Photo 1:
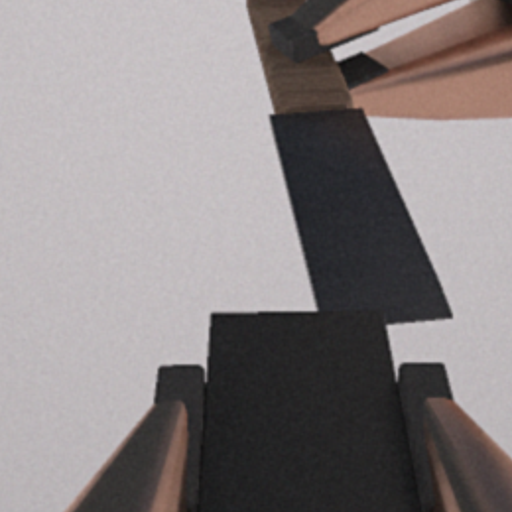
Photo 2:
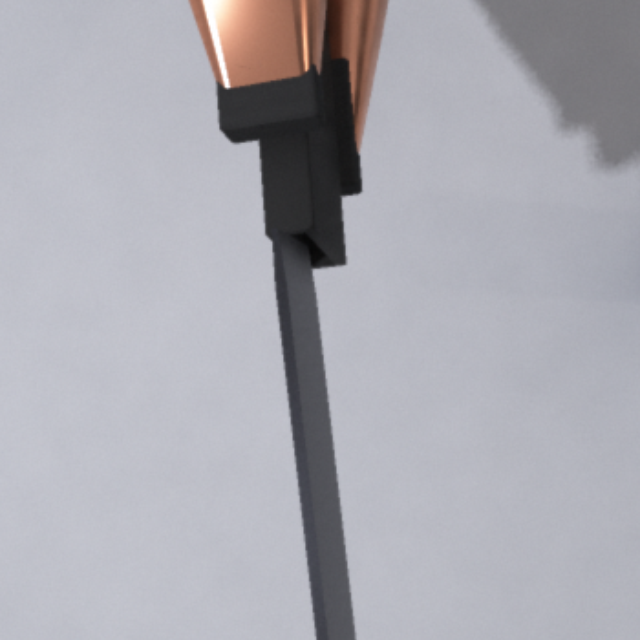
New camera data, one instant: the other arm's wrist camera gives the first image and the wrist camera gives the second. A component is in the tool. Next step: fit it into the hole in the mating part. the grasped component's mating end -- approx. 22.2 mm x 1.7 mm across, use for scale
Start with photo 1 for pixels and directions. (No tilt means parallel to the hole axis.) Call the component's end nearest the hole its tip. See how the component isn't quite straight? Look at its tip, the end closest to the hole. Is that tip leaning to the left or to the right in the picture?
Right
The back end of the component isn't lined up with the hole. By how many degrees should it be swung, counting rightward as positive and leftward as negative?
+6.1°
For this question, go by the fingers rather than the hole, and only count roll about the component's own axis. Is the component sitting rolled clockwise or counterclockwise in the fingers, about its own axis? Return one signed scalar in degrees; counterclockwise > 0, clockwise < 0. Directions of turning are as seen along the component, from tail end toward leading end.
+12.4
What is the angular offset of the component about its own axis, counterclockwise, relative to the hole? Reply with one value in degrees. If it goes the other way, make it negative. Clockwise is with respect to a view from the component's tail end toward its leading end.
-0.7
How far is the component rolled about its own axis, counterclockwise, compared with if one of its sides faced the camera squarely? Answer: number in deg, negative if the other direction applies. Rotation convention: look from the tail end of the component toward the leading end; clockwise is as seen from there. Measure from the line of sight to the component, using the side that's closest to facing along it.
+16.7
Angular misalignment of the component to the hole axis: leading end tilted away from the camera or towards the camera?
away
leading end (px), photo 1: (388, 322)
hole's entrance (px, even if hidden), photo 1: (297, 331)
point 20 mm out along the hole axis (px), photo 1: (292, 256)
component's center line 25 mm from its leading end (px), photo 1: (356, 232)
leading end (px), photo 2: (291, 238)
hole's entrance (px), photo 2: (309, 251)
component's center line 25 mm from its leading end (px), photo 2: (309, 400)
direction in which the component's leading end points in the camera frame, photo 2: [-0.12, -0.99, -0.03]
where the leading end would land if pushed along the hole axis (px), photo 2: (290, 229)
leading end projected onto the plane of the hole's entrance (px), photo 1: (389, 328)
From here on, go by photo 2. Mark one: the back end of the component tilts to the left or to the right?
right
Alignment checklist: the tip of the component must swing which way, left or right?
right
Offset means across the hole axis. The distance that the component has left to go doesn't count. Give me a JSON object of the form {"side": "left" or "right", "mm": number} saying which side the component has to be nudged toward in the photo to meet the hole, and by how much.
{"side": "right", "mm": 2.8}
